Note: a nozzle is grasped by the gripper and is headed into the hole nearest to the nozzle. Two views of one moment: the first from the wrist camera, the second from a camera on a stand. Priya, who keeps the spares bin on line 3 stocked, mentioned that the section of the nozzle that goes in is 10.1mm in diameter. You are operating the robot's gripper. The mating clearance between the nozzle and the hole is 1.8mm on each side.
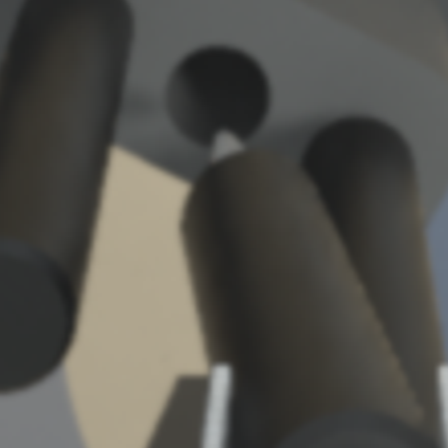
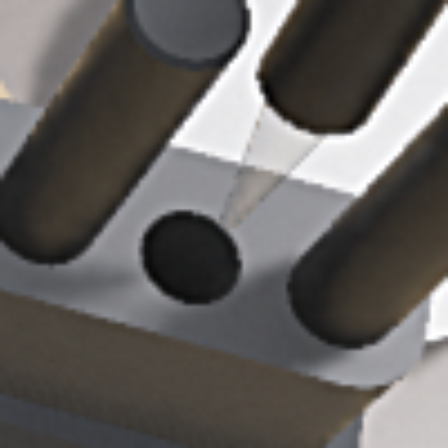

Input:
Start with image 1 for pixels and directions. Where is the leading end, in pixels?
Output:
(223, 140)
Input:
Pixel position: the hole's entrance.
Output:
(217, 96)
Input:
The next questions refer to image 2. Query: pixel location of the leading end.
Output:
(225, 224)
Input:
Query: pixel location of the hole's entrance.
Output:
(190, 257)
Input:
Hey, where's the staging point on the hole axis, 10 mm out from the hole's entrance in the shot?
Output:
(212, 231)
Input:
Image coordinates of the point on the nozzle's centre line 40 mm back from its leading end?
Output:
(339, 50)
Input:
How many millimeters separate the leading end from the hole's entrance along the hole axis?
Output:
12.2 mm
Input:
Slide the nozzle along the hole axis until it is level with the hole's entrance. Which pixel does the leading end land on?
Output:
(198, 256)
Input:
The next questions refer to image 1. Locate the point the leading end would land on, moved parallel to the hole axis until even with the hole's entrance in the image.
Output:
(226, 96)
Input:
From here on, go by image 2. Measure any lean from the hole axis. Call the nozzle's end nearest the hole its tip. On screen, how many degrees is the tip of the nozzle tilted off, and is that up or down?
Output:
12°, down
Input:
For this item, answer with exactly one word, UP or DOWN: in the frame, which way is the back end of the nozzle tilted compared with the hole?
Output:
UP
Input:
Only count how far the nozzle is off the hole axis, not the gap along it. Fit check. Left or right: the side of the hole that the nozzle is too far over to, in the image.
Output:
Right
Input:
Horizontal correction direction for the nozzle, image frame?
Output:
left
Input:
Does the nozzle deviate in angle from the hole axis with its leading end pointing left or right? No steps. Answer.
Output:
Left
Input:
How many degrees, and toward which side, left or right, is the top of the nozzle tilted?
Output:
5 degrees, right
